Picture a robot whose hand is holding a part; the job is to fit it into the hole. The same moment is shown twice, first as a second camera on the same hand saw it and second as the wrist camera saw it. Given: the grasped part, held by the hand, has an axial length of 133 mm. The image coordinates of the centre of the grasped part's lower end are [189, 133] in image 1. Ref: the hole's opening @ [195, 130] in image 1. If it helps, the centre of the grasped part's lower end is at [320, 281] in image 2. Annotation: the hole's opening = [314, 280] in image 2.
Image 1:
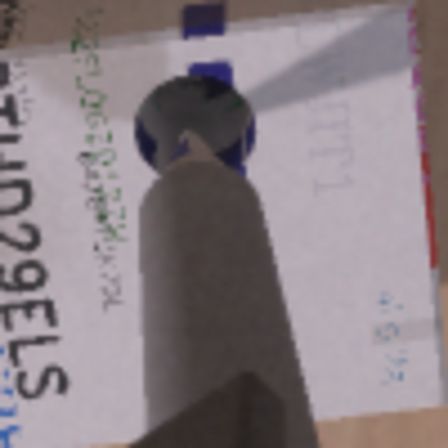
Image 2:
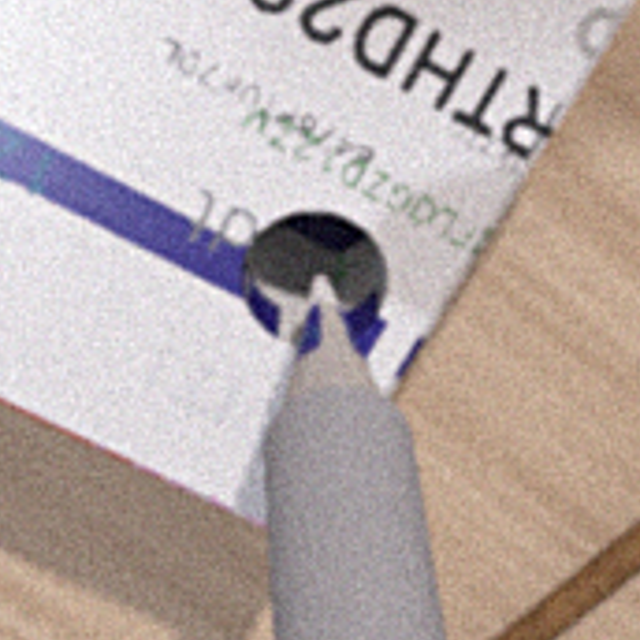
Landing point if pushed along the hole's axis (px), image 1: [189, 129]
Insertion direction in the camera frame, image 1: [-0.03, -0.39, 0.92]
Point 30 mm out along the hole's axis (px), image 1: [193, 229]
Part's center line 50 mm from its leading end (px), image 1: [207, 264]
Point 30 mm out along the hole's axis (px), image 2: [308, 389]

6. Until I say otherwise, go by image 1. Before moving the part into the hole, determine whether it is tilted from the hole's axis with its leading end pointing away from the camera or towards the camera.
Away

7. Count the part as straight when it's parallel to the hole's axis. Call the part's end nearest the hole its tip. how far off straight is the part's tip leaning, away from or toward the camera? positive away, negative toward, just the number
+7°
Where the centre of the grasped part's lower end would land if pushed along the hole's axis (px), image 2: [320, 276]
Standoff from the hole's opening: 1.5 mm
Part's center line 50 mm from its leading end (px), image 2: [347, 533]

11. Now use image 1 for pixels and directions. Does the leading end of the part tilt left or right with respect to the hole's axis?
Left
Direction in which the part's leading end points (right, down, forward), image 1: [-0.09, -0.27, 0.96]
